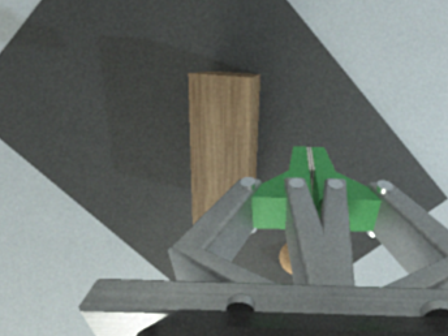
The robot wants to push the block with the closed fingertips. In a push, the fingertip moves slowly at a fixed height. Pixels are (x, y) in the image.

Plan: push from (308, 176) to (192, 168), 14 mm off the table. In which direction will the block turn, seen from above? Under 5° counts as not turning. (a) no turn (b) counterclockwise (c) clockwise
c
